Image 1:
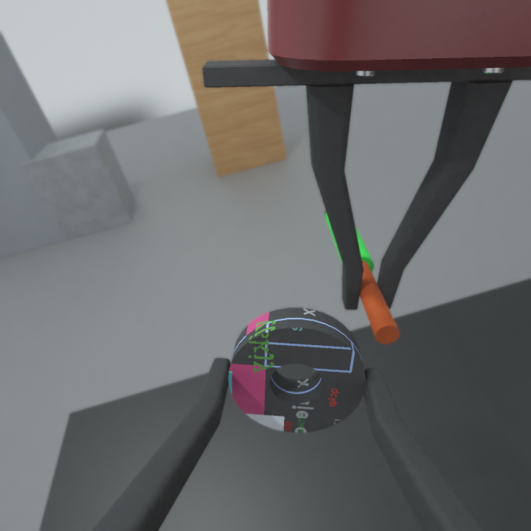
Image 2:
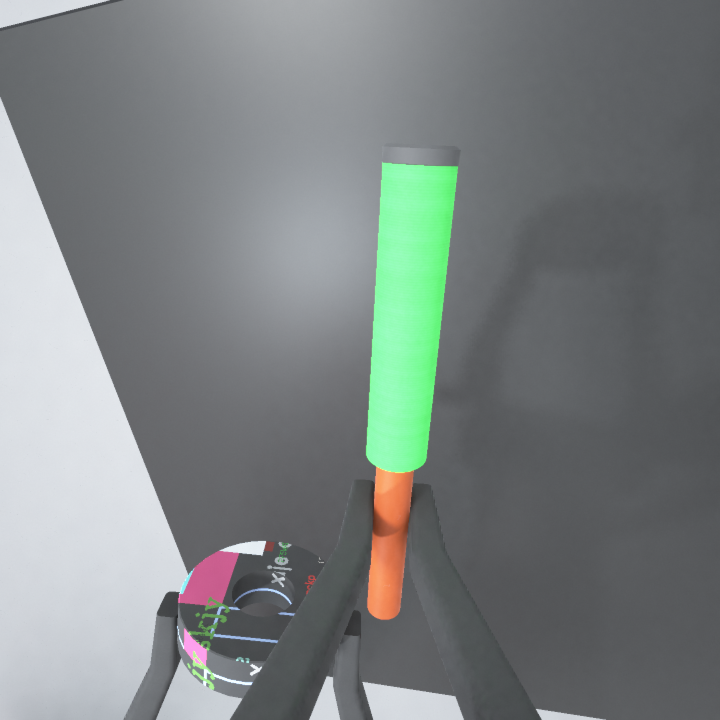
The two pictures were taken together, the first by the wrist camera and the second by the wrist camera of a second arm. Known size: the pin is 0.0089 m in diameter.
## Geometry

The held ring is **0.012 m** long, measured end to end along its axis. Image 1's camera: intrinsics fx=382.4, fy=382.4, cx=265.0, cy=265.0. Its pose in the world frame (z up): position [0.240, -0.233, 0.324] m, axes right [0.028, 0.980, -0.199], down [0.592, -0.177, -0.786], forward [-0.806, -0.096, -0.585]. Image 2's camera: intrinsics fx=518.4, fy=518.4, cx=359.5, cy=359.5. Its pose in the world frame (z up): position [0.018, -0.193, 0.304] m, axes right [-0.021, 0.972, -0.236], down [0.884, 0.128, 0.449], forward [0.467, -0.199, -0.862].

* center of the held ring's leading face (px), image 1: (296, 360)
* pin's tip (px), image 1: (387, 334)
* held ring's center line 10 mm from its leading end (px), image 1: (296, 379)
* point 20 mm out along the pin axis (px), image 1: (404, 375)
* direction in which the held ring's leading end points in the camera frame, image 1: [0.07, -0.44, 0.90]
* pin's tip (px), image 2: (383, 605)
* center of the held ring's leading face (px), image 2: (263, 592)
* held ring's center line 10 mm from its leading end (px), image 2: (261, 620)
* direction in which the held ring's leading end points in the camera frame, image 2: [0.13, -0.95, -0.30]
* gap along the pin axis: 5.6 mm
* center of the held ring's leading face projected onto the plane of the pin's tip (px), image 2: (263, 577)
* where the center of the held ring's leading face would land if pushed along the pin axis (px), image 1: (294, 350)

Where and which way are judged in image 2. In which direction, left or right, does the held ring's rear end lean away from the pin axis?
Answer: left

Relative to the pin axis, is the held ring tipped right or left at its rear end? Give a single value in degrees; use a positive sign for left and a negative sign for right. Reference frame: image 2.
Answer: 5

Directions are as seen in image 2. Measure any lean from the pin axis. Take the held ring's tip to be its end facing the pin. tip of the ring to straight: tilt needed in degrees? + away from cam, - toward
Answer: -5°

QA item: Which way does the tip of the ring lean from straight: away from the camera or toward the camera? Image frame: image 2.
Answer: The tip leans 5° away from the camera.

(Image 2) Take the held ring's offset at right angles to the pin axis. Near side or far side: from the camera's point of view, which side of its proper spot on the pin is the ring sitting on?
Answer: Far side

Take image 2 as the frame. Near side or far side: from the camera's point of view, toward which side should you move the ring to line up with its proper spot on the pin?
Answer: Near side
